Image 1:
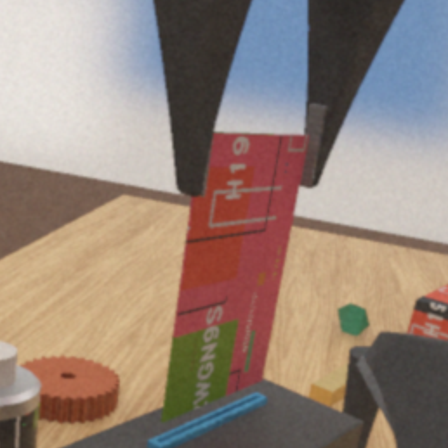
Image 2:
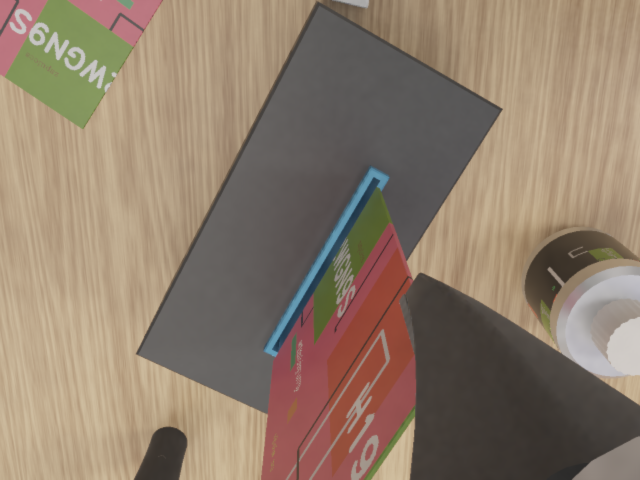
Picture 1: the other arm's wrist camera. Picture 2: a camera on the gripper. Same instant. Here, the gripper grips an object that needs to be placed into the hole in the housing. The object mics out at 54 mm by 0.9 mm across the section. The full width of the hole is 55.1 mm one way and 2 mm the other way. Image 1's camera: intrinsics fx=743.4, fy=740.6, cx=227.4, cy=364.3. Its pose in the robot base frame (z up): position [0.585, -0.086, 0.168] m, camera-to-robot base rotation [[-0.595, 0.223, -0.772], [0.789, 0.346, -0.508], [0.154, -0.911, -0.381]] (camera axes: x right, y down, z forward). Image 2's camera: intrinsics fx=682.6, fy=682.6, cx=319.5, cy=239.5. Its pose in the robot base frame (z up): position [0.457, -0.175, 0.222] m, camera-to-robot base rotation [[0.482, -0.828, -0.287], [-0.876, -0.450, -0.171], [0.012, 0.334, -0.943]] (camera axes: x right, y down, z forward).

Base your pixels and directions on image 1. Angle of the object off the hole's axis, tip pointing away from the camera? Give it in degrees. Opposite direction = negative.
0
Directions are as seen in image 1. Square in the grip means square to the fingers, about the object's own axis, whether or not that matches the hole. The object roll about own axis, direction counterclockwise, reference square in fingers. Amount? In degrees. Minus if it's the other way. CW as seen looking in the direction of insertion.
0
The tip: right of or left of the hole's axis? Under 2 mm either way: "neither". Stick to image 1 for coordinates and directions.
neither
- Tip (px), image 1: [215, 399]
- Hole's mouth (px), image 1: [213, 416]
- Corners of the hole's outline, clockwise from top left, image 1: [156, 439], [256, 394], [261, 396], [161, 442]
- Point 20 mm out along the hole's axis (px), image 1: [222, 362]
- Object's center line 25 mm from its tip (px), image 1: [227, 330]
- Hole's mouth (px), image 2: [323, 268]
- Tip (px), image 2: [324, 278]
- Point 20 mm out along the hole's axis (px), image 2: [325, 300]
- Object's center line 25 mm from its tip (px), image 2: [326, 322]
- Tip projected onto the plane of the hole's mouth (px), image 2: [323, 268]
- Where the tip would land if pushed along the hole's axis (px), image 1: [213, 416]
